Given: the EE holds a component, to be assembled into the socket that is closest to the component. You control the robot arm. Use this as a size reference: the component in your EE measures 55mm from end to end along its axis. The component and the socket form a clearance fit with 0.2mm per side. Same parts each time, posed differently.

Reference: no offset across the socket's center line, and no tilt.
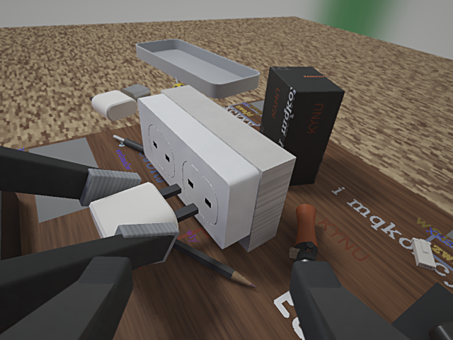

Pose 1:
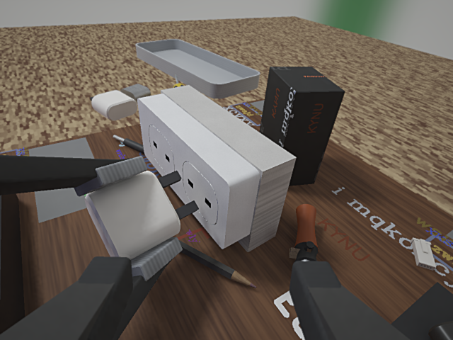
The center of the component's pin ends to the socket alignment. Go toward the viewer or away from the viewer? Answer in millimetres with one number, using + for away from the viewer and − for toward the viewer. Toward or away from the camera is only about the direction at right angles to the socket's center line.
+5
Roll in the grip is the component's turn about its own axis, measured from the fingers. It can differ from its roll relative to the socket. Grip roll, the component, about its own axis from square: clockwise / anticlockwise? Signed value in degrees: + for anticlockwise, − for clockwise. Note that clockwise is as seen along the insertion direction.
+15.7
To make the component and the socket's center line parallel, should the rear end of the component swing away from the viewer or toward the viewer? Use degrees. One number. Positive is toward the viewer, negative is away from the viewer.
-3.1
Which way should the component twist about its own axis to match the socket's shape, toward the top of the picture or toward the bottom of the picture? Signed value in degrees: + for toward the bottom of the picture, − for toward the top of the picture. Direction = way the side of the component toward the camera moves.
-32.3
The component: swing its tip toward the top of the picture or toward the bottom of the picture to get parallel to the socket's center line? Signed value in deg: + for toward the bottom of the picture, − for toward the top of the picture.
+3.3
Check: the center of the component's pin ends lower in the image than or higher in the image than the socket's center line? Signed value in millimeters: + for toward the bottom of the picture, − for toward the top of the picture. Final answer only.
-4
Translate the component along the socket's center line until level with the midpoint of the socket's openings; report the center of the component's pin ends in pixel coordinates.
(199, 185)
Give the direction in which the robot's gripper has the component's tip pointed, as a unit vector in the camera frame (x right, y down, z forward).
[0.76, -0.35, 0.54]
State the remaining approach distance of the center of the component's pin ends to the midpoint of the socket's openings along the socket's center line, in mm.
9 mm

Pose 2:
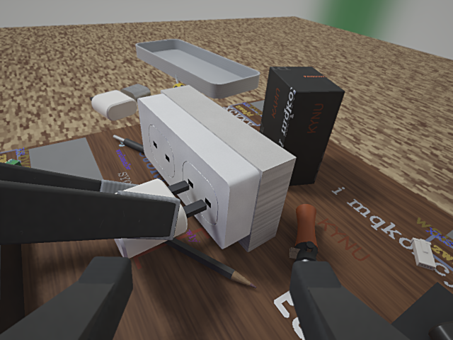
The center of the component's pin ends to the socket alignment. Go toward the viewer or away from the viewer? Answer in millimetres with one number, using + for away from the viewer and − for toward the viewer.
0
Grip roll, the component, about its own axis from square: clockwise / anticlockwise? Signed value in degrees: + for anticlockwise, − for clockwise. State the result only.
-28.7
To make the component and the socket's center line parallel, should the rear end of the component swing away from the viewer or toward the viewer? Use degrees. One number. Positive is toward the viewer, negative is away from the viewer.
+0.3
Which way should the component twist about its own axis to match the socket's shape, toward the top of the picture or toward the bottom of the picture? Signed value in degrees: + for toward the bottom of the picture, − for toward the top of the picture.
0.0
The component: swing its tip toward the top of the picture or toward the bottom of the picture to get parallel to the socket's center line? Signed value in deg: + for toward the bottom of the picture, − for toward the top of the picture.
-0.2
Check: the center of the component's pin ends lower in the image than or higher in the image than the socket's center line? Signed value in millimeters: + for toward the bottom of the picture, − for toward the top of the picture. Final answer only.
0
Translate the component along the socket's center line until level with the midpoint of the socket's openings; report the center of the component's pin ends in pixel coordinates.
(198, 192)
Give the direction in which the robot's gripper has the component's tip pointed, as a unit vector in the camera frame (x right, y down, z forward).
[0.81, -0.31, 0.49]
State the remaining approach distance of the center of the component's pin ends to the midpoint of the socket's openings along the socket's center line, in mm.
2 mm

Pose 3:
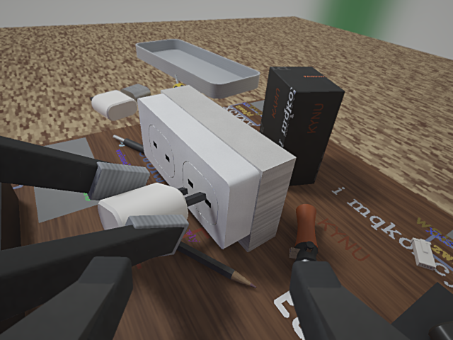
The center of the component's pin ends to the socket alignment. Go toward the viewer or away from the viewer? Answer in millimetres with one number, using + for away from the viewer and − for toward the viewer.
+1
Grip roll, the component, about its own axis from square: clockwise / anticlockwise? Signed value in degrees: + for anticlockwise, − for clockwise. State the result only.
+26.9
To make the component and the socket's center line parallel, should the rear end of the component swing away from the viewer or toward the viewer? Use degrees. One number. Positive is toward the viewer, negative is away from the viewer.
-6.1
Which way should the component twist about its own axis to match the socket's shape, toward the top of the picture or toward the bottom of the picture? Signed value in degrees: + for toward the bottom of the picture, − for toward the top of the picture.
+26.7
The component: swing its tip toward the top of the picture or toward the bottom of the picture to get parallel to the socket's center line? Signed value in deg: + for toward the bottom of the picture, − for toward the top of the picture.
-1.8
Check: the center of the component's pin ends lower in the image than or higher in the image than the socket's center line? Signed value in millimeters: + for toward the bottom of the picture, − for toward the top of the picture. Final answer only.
-1
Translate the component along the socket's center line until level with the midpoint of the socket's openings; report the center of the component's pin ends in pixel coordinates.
(199, 190)
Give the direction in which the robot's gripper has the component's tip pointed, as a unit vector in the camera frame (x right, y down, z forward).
[0.77, -0.26, 0.58]
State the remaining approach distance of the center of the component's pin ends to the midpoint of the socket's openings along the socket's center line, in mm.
4 mm

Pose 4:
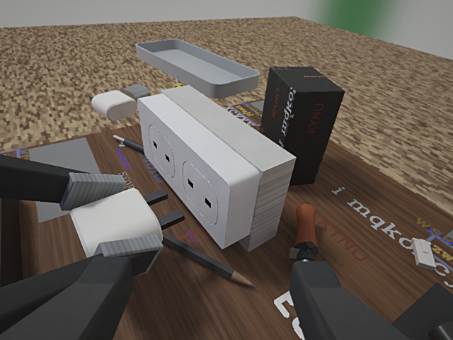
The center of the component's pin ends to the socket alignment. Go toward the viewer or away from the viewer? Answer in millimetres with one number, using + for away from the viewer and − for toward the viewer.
0
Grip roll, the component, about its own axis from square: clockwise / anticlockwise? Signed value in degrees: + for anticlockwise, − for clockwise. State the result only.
+7.1
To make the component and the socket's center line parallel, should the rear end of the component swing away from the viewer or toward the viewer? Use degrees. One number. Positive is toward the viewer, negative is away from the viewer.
-0.1
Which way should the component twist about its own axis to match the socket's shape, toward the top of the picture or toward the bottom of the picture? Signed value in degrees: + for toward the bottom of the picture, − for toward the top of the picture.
0.0
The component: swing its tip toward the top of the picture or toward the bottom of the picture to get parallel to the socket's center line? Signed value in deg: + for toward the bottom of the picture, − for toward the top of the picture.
+0.1
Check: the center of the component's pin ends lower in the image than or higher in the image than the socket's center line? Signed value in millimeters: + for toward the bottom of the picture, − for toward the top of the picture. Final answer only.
0
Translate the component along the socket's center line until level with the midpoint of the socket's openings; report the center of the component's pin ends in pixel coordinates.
(199, 193)
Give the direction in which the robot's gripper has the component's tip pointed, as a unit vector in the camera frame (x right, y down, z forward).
[0.81, -0.31, 0.50]
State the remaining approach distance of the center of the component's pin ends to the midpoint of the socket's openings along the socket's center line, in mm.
19 mm

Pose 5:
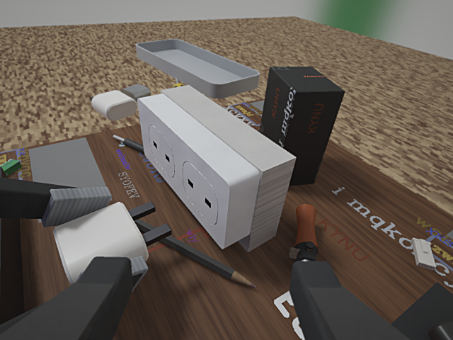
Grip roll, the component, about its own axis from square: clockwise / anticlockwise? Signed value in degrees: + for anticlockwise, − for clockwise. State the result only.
+13.2
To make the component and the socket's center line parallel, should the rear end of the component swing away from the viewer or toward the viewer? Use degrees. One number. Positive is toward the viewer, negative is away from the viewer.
+1.2
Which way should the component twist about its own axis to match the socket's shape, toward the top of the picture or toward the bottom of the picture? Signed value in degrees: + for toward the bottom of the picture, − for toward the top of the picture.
+0.2
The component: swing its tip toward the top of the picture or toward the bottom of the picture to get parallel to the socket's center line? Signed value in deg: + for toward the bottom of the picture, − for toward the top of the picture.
+1.2
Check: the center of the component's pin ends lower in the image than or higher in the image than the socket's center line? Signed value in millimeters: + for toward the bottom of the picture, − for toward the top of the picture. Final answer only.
+5
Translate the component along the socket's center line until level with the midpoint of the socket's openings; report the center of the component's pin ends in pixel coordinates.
(201, 199)
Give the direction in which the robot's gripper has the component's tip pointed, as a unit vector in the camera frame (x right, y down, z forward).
[0.81, -0.34, 0.48]
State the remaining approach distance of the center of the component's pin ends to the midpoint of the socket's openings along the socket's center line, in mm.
29 mm

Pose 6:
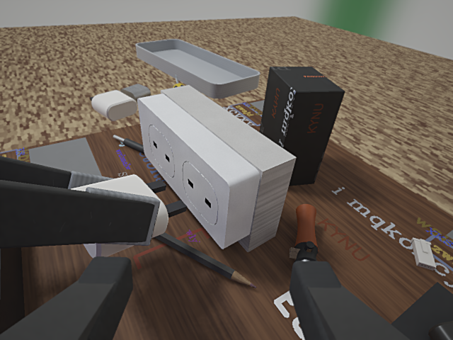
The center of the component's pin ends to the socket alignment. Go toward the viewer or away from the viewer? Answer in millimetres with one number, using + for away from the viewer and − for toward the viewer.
+5
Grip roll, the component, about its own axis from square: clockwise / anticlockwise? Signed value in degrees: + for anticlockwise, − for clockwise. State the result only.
-27.1
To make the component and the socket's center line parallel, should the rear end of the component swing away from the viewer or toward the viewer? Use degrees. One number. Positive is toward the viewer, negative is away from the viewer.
-13.7
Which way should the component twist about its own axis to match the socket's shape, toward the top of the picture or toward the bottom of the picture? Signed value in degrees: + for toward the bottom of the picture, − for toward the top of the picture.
-2.4
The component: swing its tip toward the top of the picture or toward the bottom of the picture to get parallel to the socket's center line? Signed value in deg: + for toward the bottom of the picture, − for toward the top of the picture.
-3.3
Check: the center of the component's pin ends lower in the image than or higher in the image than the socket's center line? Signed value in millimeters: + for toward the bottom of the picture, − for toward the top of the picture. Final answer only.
-5
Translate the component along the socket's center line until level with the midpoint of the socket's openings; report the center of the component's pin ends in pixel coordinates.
(198, 184)
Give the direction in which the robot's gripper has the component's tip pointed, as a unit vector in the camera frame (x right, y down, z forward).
[0.70, -0.20, 0.69]
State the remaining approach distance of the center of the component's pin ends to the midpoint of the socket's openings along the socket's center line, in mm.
18 mm

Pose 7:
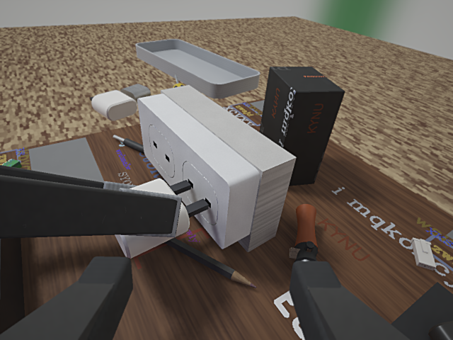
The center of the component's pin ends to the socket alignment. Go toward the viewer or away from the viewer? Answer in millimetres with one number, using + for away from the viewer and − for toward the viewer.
0
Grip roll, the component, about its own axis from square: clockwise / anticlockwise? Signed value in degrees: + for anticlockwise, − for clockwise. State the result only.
-31.4
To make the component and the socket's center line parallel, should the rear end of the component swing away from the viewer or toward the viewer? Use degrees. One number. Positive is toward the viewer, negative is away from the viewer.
+0.1
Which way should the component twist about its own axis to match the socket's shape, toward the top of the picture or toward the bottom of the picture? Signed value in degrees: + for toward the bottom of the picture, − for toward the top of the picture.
0.0
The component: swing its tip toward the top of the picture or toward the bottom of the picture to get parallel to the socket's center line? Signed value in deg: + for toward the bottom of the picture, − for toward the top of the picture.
+0.1
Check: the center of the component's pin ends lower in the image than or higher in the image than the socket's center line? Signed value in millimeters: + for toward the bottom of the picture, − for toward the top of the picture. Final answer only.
0
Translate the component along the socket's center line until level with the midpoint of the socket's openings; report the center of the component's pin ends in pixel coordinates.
(198, 192)
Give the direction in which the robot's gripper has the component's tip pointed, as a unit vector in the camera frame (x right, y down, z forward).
[0.81, -0.31, 0.49]
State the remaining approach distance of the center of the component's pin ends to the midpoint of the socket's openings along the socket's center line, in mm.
1 mm
